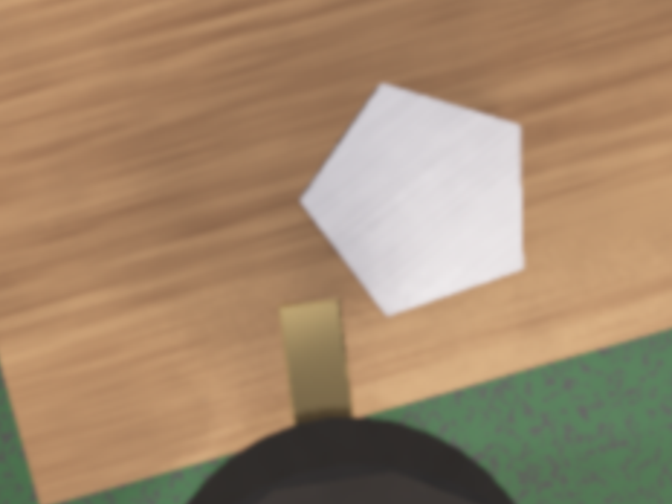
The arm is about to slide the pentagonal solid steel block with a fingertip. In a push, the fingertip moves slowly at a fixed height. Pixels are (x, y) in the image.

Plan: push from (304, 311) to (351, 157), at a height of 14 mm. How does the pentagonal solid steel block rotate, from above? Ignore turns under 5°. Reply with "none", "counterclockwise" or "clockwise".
clockwise
